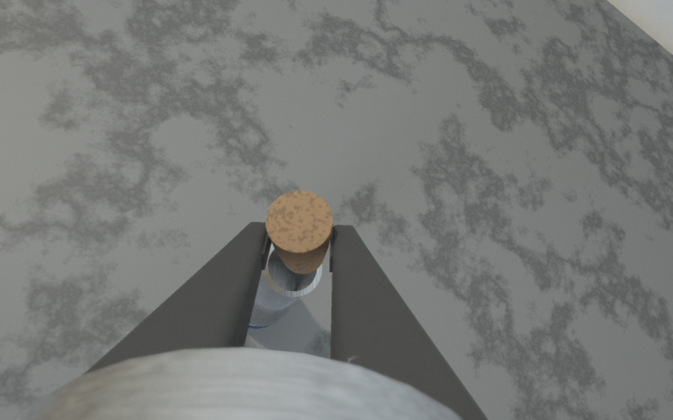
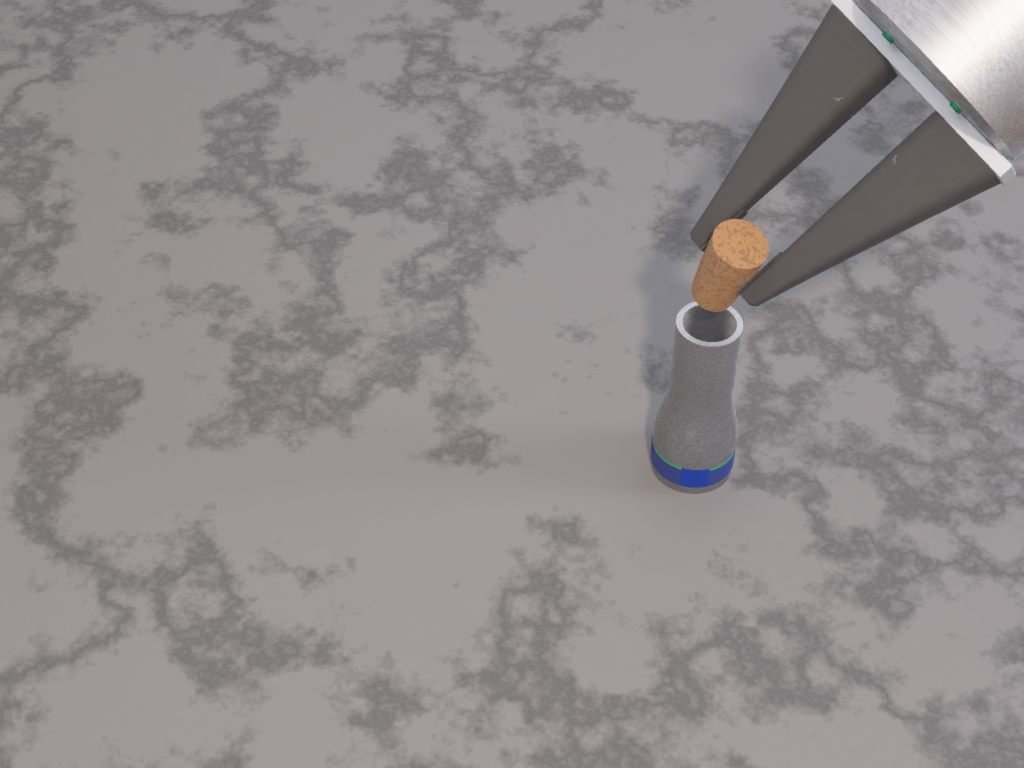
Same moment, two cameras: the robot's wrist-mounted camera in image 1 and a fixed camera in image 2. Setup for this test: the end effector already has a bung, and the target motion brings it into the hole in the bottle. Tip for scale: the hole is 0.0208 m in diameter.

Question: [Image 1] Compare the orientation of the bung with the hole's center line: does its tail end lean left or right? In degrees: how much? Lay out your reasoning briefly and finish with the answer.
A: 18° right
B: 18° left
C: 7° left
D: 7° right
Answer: Tip at [303, 253]
30 mm back along its center line: [299, 224]
If it were straight, that would be at [329, 229]
The difference has a component of 28.3 px left
At about 2.99 px/mm, that's 28.3 / 2.99 = 9.5 mm
Its tail end leans asin(9.5 / 30) = 18° that way, so its tip points right
Answer: B
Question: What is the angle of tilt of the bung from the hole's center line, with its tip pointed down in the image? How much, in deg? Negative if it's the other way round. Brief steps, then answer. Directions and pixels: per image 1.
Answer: Tip at [303, 253]
30 mm back along its center line: [299, 224]
If it were straight, that would be at [329, 229]
The difference has a component of 3.2 px up in the image
At about 2.95 px/mm, that's 3.2 / 2.95 = 1.1 mm
Its tail end leans asin(1.1 / 30) = 2° that way, so its tip points down in the image
Answer: 2
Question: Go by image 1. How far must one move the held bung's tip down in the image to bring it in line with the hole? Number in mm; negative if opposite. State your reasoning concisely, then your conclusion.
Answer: Tip at [303, 253], hole at [292, 266]
Gap along the axis ≈ 16.7 mm
Pushed straight in, it lands at [291, 263]
Its miss has a component of 2.9 px up in the image
Scale that way ≈ 2.37 px/mm
Offset = 2.9 / 2.37 = 1.2 mm
Answer: 1.2
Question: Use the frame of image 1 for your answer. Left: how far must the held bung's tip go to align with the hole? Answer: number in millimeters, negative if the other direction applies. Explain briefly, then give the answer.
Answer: Tip at [303, 253], hole at [292, 266]
Gap along the axis ≈ 16.7 mm
Pushed straight in, it lands at [291, 263]
Its miss has a component of 1.0 px left
Scale that way ≈ 2.37 px/mm
Offset = 1.0 / 2.37 = 0.4 mm
Answer: -0.4
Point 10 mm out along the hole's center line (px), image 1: [299, 260]
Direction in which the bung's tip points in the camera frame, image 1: [-0.03, 0.38, 0.92]
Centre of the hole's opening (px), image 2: [709, 322]
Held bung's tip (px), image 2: [712, 292]
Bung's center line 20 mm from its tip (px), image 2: [728, 264]
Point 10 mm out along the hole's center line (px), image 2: [712, 303]
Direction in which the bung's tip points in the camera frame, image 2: [-0.19, 0.47, 0.86]
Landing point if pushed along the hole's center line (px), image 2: [708, 325]
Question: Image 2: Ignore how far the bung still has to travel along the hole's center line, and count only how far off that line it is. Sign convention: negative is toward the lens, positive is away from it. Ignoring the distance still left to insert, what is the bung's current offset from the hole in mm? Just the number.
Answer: -1.2
